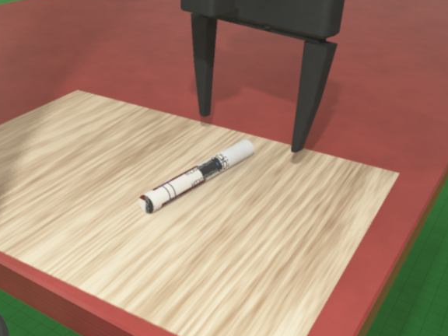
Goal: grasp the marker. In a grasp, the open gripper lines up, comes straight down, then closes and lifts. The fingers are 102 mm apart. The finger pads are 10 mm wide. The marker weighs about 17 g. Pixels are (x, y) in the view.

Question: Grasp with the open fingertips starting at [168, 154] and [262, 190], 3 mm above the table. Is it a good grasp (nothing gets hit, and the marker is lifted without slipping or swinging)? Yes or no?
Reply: Yes
